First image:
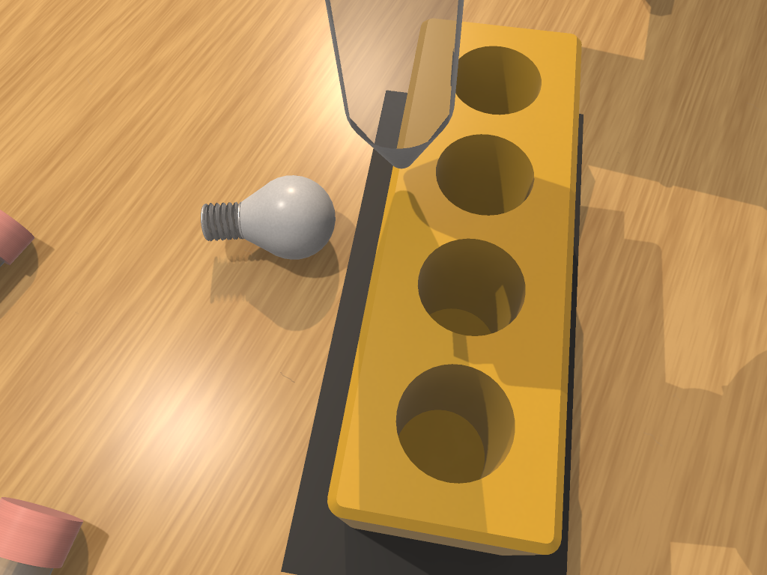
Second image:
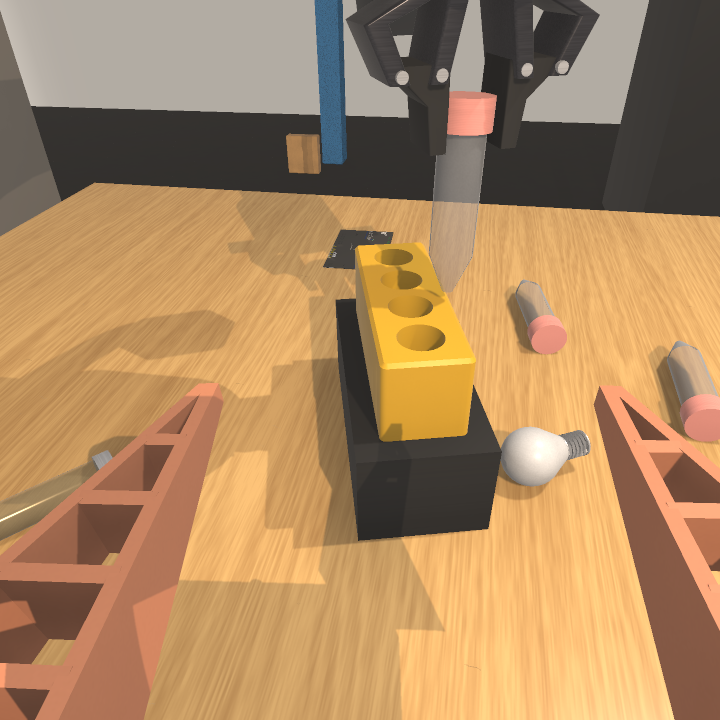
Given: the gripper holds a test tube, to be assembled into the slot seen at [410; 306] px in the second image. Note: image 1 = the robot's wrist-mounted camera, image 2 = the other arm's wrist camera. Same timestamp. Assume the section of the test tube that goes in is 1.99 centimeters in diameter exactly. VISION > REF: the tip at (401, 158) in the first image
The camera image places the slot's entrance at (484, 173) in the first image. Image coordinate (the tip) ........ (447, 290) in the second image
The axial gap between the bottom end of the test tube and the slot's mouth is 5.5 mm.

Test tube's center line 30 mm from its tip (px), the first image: (397, 52)
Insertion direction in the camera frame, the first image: [0.01, 0.42, 0.91]
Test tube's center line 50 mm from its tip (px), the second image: (457, 182)
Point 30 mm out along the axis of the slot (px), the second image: (412, 246)
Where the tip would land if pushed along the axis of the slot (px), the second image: (446, 300)
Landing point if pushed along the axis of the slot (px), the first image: (401, 174)
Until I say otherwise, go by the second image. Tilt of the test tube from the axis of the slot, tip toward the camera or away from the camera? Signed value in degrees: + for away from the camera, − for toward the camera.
-4
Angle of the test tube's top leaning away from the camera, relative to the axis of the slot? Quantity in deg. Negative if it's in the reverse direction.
4
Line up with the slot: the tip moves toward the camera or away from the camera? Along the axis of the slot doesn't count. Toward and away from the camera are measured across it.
Toward
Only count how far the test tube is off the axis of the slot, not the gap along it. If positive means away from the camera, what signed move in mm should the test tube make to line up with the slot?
-7.0 mm
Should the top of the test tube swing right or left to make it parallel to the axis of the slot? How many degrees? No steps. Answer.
Left, 1°
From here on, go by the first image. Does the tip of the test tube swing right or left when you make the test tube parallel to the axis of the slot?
Left
